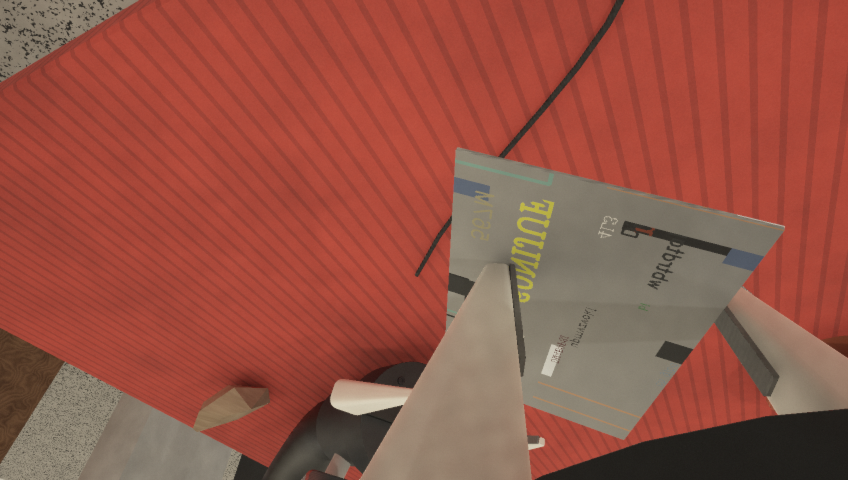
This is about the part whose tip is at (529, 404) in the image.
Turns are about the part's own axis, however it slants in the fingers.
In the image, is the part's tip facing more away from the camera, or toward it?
Away

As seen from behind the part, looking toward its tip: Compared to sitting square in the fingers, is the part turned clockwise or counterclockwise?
Clockwise

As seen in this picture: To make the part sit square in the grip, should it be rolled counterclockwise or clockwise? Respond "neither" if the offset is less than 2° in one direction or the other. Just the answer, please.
Counterclockwise
